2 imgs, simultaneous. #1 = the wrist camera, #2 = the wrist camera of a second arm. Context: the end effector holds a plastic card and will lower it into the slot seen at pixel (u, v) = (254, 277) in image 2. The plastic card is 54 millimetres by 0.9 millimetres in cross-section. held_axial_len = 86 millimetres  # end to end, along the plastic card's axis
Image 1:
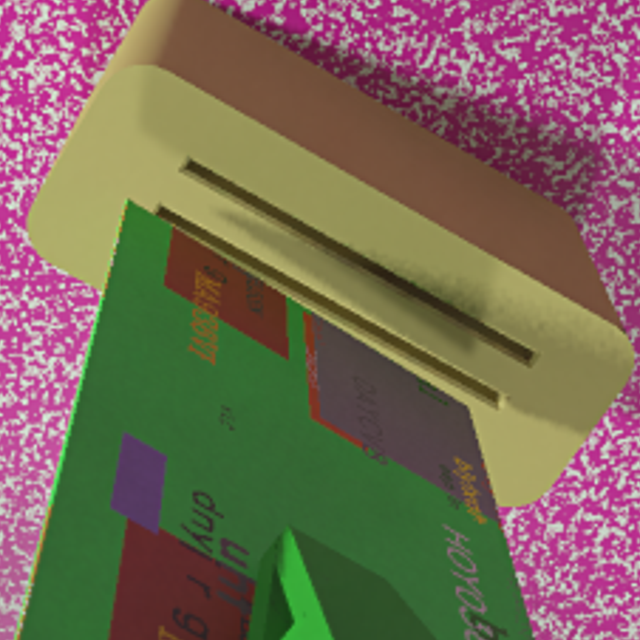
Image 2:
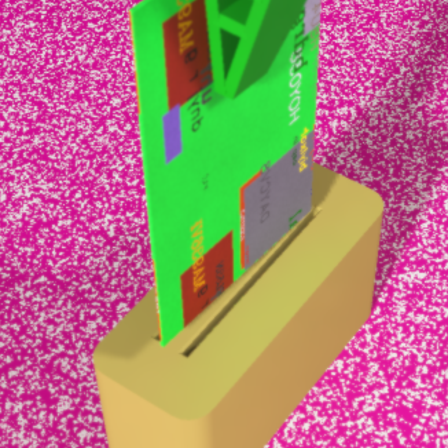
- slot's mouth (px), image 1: (333, 308)
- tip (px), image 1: (300, 307)
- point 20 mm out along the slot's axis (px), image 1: (335, 386)
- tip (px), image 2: (239, 275)
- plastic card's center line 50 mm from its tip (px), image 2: (236, 102)
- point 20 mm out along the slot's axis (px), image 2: (254, 218)
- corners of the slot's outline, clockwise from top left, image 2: (312, 208), (318, 210), (189, 353), (183, 349)
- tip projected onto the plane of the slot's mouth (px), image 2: (239, 290)
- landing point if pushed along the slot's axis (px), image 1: (301, 287)

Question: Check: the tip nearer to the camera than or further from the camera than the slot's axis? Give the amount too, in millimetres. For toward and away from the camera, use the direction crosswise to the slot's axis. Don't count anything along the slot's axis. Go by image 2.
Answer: nearer, 4.1 mm

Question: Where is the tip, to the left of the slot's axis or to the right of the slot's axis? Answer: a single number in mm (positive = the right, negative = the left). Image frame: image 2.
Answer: -3.4

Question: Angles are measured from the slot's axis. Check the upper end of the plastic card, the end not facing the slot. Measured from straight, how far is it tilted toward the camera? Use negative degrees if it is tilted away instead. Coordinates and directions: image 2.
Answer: -2.3°

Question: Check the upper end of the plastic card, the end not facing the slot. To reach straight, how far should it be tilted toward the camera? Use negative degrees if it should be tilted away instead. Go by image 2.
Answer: 2.3°

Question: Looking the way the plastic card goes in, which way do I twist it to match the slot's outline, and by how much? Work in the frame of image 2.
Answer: Counterclockwise, 3.3°

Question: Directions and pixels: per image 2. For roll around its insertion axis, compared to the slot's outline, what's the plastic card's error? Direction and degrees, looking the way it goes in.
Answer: Clockwise 3.3°
